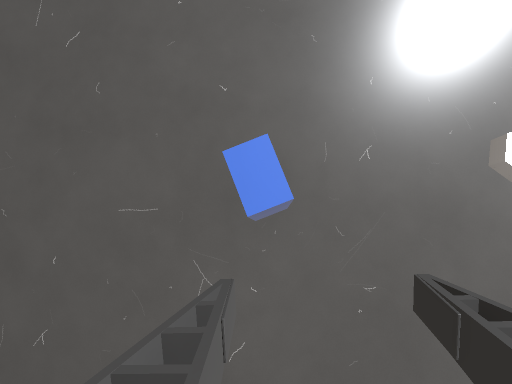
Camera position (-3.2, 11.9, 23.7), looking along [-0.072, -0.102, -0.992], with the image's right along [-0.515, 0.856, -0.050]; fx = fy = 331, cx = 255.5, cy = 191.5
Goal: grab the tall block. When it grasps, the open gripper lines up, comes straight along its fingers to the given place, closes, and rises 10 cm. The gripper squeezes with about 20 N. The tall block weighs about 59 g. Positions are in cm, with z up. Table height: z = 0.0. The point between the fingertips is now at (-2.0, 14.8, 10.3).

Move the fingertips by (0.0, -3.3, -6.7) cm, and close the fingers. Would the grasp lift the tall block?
No

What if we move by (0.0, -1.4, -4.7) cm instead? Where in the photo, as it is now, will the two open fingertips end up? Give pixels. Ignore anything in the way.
(222, 265) and (351, 261)

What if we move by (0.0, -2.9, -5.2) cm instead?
(202, 250) and (326, 246)
